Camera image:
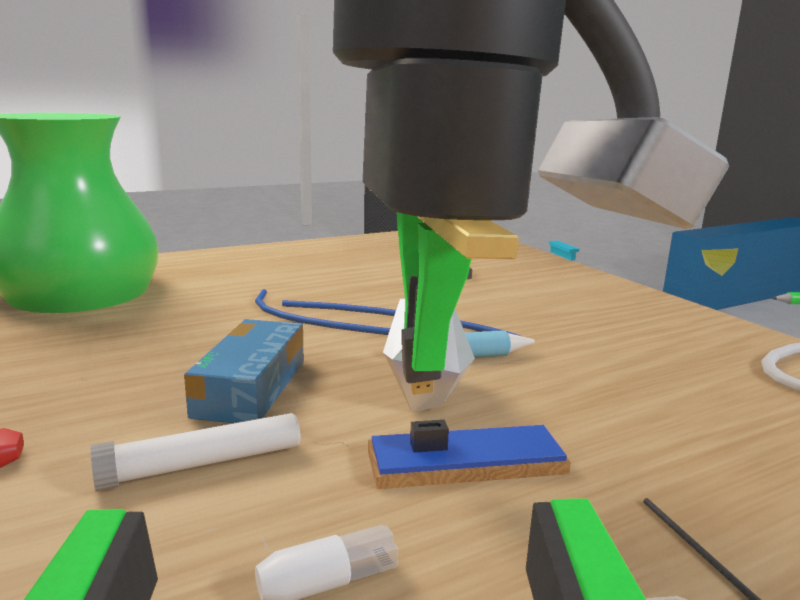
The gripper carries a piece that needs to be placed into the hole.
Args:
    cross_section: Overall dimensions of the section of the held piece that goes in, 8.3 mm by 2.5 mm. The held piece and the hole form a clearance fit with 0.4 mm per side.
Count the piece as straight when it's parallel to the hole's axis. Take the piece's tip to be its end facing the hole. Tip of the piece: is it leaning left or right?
Right.
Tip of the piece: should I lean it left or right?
Left.
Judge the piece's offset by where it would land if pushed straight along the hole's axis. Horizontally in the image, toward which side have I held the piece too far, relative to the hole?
The left.
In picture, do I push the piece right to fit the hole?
Yes
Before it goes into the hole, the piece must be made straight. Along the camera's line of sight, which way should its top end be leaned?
Away from the camera
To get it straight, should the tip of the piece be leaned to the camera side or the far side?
Lean it 7° to the camera side.
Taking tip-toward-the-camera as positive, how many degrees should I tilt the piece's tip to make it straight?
7 degrees
